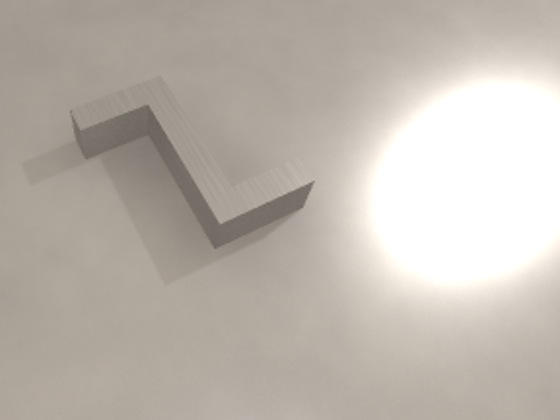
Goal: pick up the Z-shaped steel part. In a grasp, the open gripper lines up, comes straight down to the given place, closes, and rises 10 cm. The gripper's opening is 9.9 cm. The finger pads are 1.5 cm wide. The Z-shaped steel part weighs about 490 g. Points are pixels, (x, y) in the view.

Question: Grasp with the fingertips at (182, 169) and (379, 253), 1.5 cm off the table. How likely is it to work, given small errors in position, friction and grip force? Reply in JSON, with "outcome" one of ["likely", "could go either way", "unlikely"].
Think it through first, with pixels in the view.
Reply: Way in: a finger hits the Z-shaped steel part at (180, 159).
Answer: {"outcome": "unlikely"}
